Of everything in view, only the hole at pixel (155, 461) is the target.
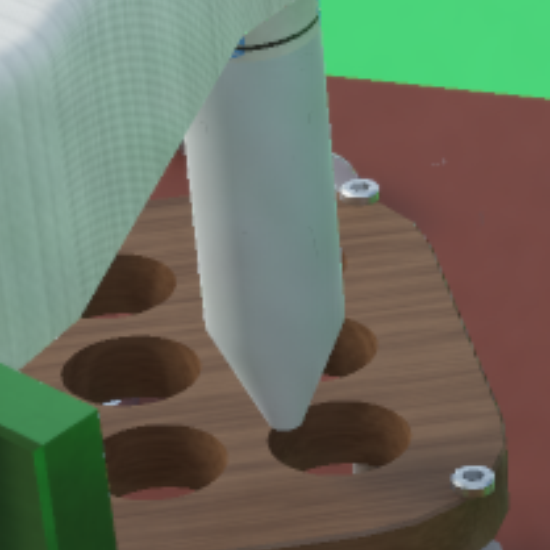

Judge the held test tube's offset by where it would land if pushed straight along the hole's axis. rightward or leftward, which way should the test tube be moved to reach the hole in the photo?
leftward
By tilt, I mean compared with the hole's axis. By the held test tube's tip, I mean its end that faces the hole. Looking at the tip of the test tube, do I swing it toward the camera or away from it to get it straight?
Toward
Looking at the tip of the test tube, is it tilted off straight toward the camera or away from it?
Away
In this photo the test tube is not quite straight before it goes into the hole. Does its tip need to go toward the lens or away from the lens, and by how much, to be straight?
Toward the lens, 4°
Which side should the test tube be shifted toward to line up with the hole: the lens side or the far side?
the far side
